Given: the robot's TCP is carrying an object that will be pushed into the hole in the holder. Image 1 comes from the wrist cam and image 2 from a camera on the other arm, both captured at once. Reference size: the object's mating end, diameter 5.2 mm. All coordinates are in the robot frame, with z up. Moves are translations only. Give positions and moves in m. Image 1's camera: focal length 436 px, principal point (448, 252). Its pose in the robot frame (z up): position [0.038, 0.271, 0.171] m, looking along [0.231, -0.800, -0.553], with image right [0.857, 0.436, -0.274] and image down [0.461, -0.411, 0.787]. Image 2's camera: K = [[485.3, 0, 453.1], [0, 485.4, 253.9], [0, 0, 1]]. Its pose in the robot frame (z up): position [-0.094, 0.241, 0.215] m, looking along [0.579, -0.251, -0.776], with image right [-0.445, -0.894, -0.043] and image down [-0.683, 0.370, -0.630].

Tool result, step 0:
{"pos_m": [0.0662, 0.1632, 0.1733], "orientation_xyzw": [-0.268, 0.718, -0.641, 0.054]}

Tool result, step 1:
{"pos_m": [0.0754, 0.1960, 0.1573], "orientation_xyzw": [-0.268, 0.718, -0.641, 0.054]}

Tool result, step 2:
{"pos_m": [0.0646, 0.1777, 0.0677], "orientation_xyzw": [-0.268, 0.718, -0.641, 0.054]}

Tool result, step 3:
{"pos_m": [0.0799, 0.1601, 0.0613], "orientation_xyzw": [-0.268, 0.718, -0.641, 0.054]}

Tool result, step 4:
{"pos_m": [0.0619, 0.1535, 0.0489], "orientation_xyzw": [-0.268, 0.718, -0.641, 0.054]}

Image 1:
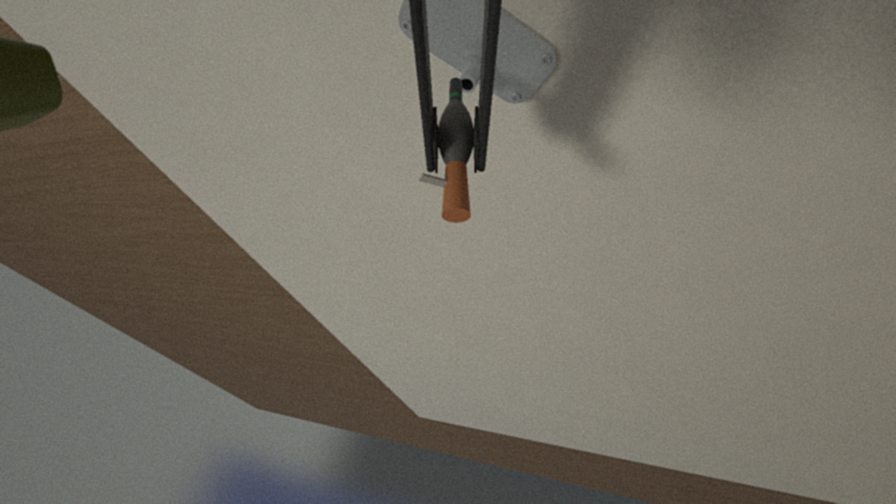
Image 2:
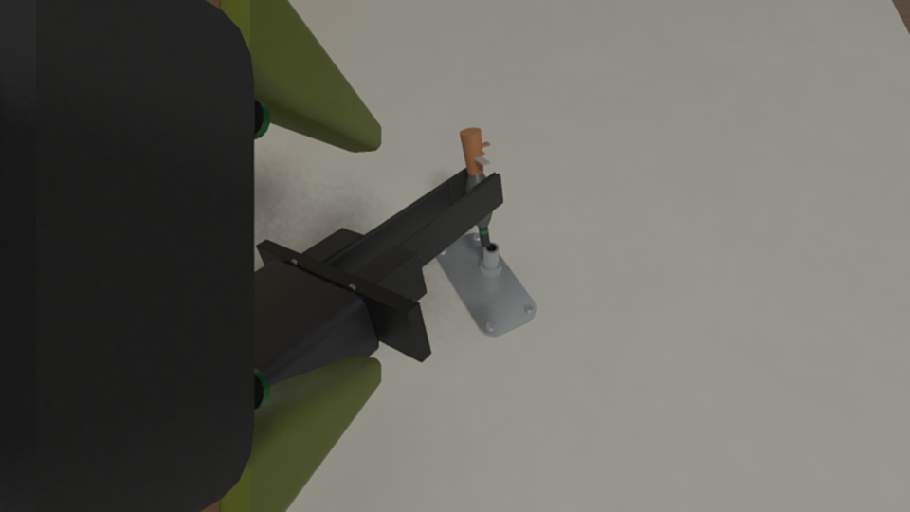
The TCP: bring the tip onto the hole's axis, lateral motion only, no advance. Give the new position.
[0.0675, 0.1466, 0.0489]
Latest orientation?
[-0.268, 0.718, -0.641, 0.054]
